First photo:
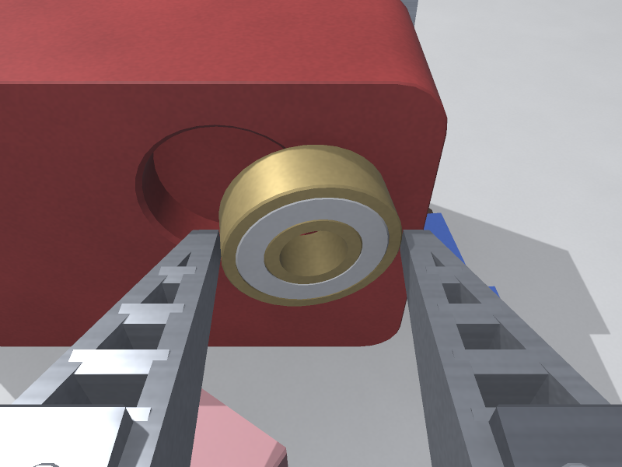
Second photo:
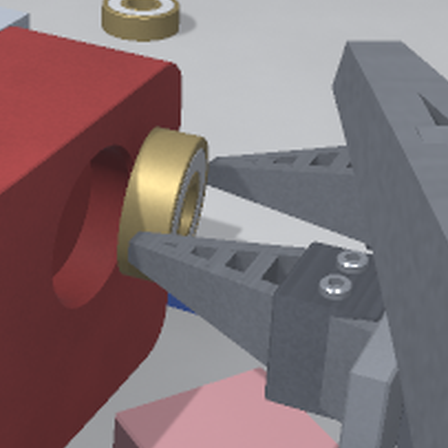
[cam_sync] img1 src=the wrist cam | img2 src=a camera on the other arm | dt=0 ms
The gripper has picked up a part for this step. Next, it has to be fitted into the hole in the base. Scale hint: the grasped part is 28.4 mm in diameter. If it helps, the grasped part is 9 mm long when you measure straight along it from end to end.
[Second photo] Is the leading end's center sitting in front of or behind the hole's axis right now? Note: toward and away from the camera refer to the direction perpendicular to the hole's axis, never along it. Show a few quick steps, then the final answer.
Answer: The second photo: leading end at (142, 201), hole at (96, 227)
The first photo: leading end at (304, 213), hole at (227, 202)
Let g be the gap along the axis, d the offset away from the second photo's camera, and s the offset downward in the second photo
s ≈ -7.0 mm
In the second photo it looks 6.8 mm out along the axis: 0.92 g + 0.4 d + 0.01 s = 6.8
In the first photo it looks 12.9 mm across the axis (right is positive): 0.95 d - 0.32 s = 12.9
Solving: g = 2.6 mm, d = 11.2 mm
So: behind
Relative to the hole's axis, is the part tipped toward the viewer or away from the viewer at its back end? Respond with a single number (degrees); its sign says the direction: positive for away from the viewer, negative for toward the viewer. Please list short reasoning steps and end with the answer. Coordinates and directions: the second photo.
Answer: If it were straight, the part would be seen about 68° from end-on
It's seen about 77° from end-on
Its back end leans 77 - 68 = 9° away from the viewer, so its leading end points toward the viewer
So: 9
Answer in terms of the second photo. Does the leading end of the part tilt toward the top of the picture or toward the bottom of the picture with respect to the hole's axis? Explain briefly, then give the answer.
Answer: Leading end at (142, 201)
10 mm back along its center line: (193, 212)
If it were straight, that would be at (190, 215)
The difference has a component of 3.2 px toward the top of the picture
At about 5.42 px/mm, that's 3.2 / 5.42 = 0.6 mm
Its back end leans asin(0.6 / 10) = 3° that way, so its leading end points toward the bottom of the picture
So: down
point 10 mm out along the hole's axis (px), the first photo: (219, 244)
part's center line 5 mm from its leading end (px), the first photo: (309, 235)
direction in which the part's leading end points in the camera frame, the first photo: [-0.17, -0.73, 0.66]
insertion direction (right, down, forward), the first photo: [0.00, -0.71, 0.70]
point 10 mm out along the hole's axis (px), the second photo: (145, 242)
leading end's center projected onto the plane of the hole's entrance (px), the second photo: (130, 197)
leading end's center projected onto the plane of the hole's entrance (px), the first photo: (304, 203)
